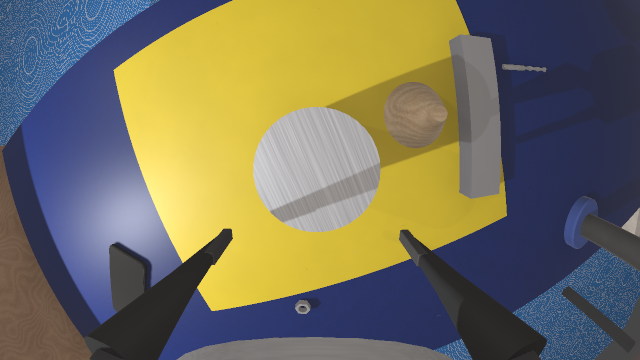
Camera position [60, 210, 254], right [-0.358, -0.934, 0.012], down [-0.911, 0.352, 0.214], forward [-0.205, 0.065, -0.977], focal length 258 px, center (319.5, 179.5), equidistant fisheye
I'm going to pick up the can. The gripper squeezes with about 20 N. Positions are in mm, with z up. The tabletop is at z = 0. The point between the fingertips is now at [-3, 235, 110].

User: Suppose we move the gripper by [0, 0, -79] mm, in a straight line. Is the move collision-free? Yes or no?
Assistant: Yes

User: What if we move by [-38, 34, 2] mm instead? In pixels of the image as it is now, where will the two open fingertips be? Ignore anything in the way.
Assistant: [217, 292] and [366, 297]

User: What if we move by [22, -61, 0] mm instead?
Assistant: [308, 167] and [472, 170]
